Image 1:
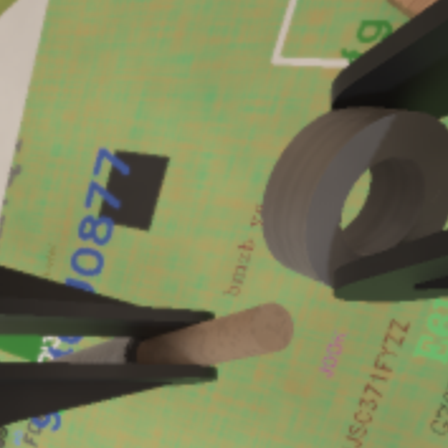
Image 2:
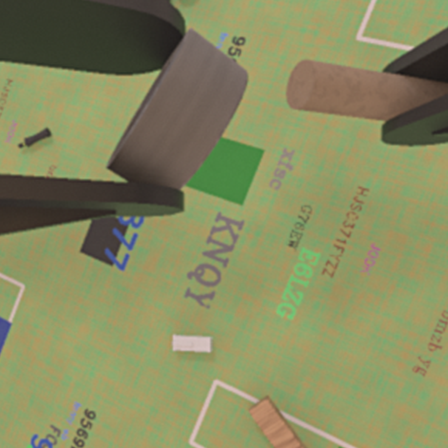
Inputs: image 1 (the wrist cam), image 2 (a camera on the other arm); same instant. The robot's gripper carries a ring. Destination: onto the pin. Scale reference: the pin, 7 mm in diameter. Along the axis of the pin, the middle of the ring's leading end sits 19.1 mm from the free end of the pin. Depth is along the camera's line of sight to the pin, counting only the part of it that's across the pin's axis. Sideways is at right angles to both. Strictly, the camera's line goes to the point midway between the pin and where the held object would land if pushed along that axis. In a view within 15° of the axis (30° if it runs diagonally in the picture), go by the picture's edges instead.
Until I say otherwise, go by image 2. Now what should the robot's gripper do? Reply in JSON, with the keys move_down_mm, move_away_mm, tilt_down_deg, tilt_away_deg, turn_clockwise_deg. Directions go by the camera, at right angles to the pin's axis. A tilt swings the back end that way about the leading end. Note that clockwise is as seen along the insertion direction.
{"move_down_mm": -8.3, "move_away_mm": 10.8, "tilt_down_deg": 27, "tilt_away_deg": -12, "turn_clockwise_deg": 0}
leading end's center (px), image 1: (331, 193)
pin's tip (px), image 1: (272, 327)
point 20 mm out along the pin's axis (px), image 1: (390, 297)
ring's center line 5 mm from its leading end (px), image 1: (363, 202)
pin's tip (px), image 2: (299, 84)
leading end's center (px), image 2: (200, 139)
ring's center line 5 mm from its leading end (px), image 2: (166, 115)
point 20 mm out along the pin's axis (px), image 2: (174, 66)
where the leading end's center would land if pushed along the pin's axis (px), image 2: (331, 151)
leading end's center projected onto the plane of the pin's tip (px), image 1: (227, 241)
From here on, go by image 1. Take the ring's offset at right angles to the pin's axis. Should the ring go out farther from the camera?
Yes
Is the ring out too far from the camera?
No
